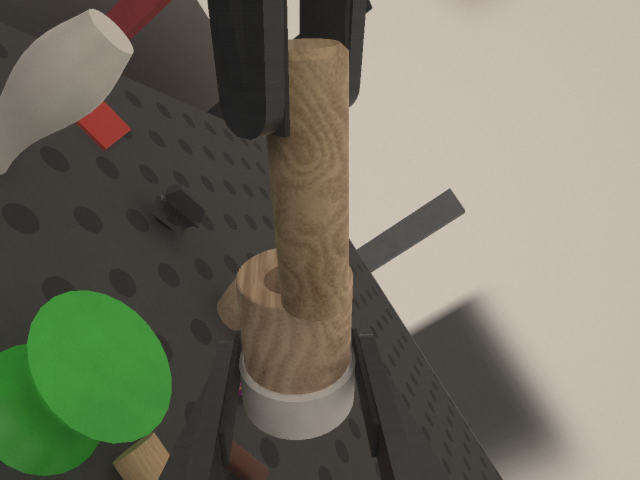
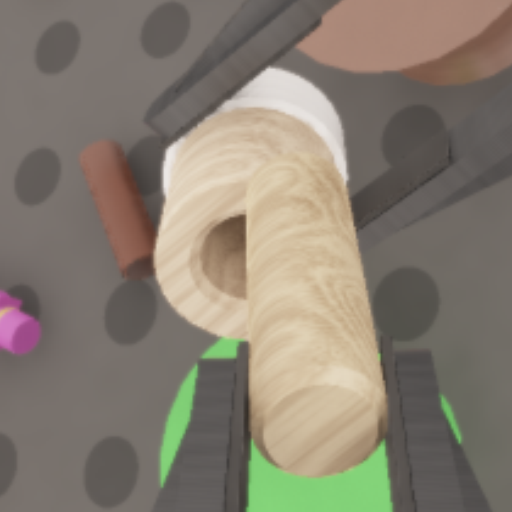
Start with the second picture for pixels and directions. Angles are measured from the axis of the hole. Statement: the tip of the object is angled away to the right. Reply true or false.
false
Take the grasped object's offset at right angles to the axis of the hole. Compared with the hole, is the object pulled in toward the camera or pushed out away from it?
Pulled in
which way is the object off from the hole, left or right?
right
